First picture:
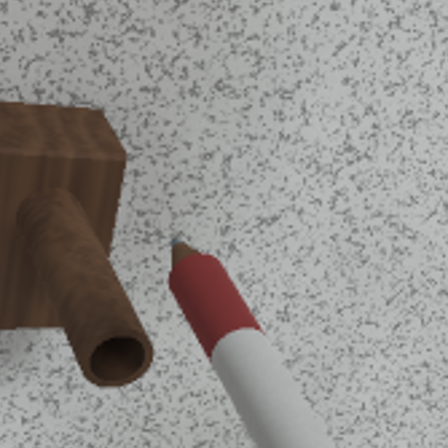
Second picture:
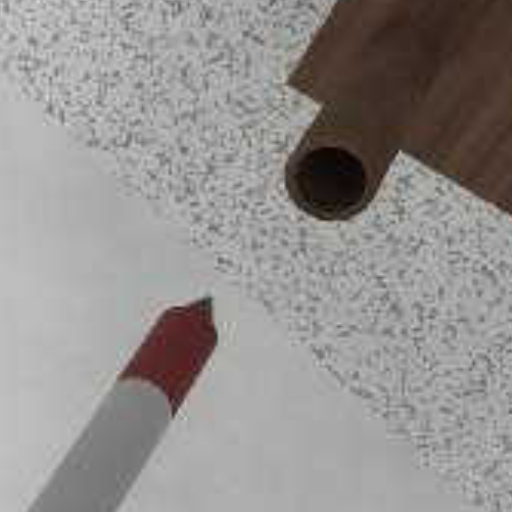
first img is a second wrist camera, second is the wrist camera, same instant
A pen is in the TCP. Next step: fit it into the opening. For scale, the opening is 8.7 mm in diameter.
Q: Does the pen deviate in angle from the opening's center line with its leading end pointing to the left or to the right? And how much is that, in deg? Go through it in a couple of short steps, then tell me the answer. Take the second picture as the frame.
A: Leading end at [209, 297]
30 mm back along its center line: [134, 414]
If it were straight, that would be at [134, 414]
The difference has a component of 0.0 px to the left
At about 8.46 px/mm, that's 0.0 / 8.46 = 0.0 mm
Its rear end leans asin(0.0 / 30) = 0° that way
Answer: 0°

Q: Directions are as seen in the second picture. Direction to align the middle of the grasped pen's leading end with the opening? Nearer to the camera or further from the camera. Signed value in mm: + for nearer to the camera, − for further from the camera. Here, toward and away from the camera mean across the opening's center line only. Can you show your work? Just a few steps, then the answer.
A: The second picture: leading end at [209, 297], opening at [330, 179]
The first picture: leading end at [174, 240], opening at [117, 358]
Let g be the gap along the axis, d the offset away from the second picture's camera, and s the offset to the right in the second picture
s ≈ -5.1 mm
In the second picture it looks 20.8 mm out along the axis: 0.45 g + 0.89 d + 0.03 s = 20.8
In the first picture it looks -12.6 mm out along the axis: 0.65 g - 0.68 d - 0.34 s = -12.6
Solving: g = 1.7 mm, d = 22.7 mm
Answer: 22.7

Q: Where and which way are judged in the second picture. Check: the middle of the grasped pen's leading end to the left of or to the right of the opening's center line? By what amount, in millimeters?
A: 5.1 mm left
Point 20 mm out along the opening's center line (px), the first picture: [156, 439]
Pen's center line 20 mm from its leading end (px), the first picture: [219, 317]
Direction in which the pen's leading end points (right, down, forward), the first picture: [-0.47, -0.61, 0.64]
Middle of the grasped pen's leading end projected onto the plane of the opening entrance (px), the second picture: [213, 292]
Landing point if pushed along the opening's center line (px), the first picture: [171, 234]

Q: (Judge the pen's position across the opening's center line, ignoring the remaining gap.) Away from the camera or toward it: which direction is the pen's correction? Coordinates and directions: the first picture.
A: Away from the camera.

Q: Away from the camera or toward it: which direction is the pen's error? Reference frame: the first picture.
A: Toward the camera.
